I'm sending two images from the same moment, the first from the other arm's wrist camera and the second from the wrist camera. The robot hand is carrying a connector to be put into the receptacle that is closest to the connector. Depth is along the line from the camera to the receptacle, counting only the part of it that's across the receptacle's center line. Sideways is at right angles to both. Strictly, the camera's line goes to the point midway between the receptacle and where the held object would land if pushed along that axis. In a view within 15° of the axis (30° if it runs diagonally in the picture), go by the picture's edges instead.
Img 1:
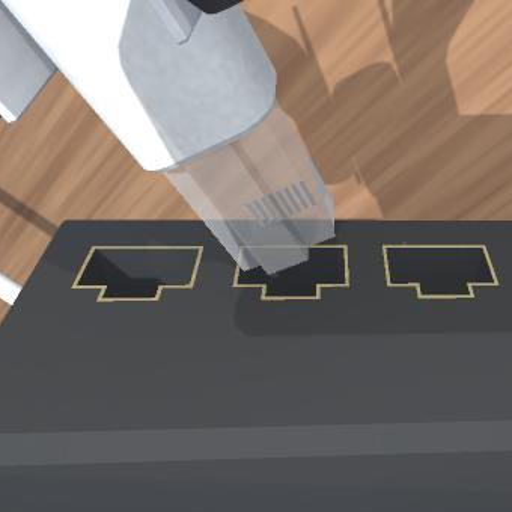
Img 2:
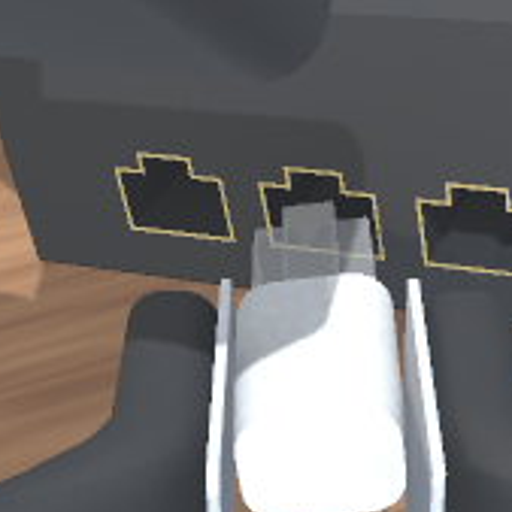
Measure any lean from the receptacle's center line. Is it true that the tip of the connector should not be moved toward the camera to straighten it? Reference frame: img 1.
No
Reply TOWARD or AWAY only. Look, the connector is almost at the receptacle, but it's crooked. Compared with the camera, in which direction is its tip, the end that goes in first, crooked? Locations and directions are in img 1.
AWAY
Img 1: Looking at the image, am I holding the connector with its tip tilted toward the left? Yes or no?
No
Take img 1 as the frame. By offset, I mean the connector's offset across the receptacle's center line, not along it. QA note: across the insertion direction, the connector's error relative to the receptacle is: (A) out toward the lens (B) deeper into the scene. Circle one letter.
B
